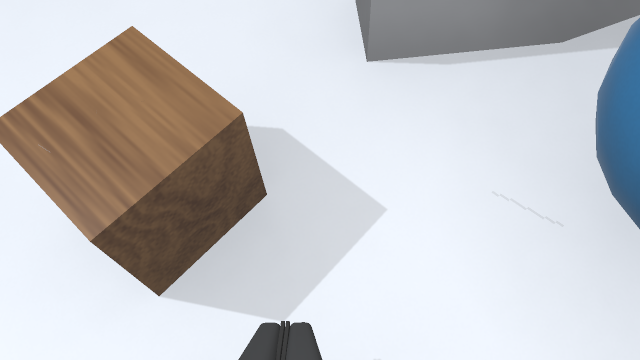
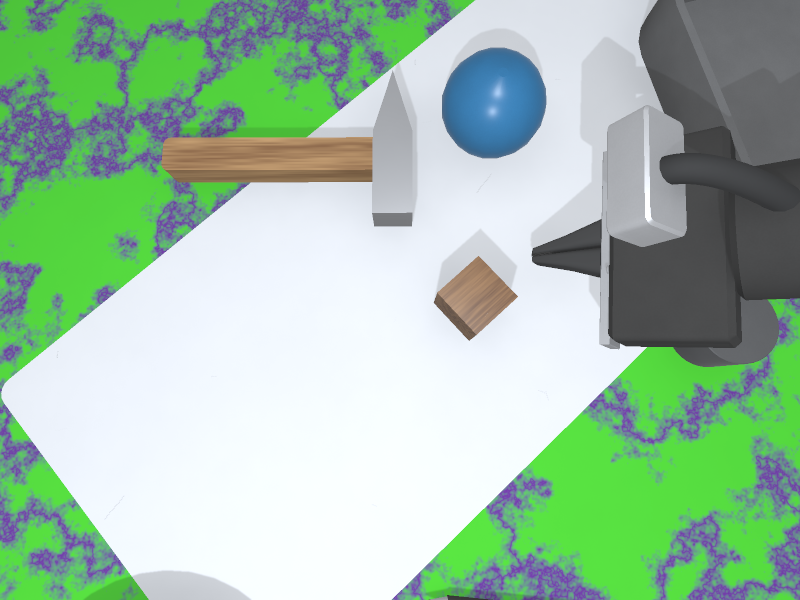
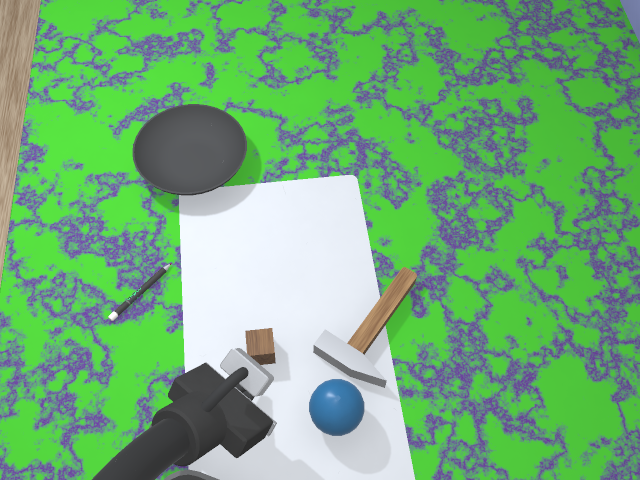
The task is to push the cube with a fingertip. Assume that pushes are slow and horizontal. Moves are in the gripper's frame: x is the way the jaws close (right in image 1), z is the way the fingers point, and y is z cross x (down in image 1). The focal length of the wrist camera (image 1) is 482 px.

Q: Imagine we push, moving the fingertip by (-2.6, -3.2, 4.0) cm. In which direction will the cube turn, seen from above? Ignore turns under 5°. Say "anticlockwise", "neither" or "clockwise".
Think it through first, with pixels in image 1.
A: The push goes from (287, 343) to (189, 128).
In image 1, it goes mostly up.
The center of mass is at (146, 165).
The push's line passes right of the center of mass.
Pushing up, right of the center of mass, turns it counterclockwise.
Answer: anticlockwise
